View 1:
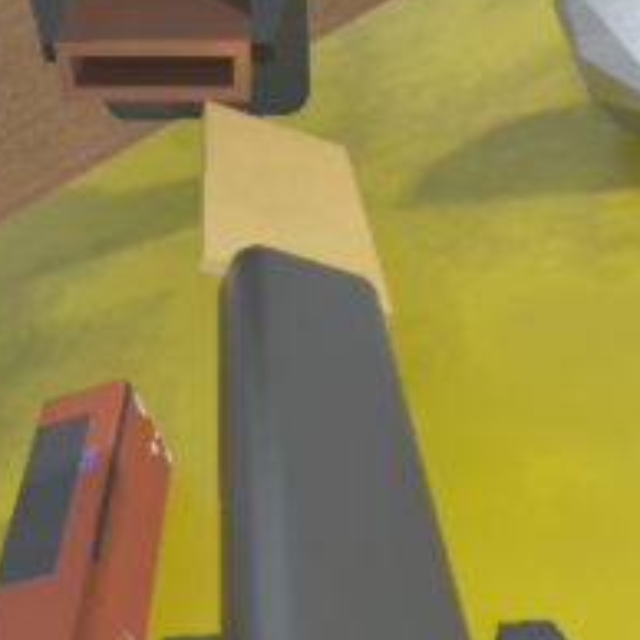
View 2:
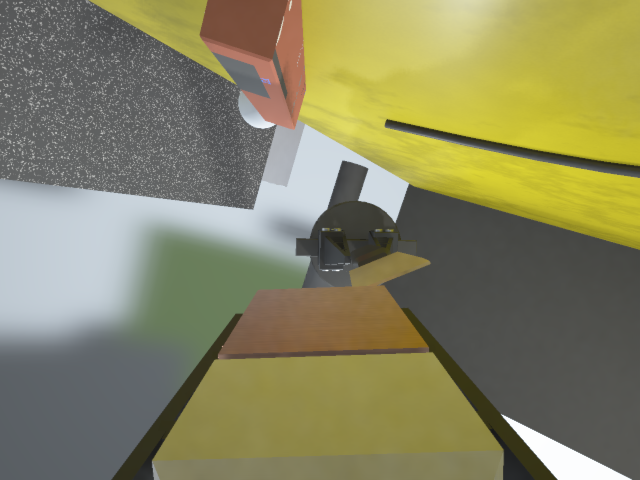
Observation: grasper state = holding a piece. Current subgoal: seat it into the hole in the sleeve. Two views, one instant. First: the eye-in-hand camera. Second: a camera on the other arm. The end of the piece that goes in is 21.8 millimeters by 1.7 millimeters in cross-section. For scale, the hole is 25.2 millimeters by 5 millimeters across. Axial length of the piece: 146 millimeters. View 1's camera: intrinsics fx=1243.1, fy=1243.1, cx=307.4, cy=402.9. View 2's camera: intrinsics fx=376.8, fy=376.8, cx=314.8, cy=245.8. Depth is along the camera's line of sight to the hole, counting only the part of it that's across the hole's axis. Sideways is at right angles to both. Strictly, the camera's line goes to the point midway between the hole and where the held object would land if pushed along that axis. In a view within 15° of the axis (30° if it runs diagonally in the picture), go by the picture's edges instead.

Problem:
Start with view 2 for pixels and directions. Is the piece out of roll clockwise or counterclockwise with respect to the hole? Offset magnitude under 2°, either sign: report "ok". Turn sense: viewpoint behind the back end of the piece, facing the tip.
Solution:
Clockwise
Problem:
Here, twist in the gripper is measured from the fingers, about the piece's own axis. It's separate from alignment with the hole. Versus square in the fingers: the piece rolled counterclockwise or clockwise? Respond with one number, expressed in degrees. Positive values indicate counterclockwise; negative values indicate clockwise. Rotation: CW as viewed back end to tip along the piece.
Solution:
-23
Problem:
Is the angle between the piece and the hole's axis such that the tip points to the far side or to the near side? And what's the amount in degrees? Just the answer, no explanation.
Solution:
8° to the near side
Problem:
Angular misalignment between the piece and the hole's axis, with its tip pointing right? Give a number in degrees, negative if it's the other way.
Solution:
-1
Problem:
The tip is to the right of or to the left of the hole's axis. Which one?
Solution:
Right
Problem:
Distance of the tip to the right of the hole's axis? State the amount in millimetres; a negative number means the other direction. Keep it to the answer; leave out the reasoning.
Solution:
19.1
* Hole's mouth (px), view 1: [153, 71]
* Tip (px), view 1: [274, 126]
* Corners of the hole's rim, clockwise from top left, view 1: [70, 56], [233, 55], [234, 86], [74, 87]
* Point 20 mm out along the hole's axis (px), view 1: [139, 125]
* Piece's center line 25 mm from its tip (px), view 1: [282, 184]
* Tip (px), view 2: [391, 277]
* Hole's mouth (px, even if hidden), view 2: [321, 307]
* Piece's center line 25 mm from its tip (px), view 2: [382, 269]
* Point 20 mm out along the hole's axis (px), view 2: [320, 286]
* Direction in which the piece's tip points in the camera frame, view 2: [-0.07, 0.02, -1.00]
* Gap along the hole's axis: 12.4 mm
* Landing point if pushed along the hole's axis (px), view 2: [401, 289]
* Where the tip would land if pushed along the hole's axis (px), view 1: [276, 93]
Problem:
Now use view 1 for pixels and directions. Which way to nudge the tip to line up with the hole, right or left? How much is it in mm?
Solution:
19.4 mm left
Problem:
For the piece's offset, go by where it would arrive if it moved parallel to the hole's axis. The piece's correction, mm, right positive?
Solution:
-19.4 mm
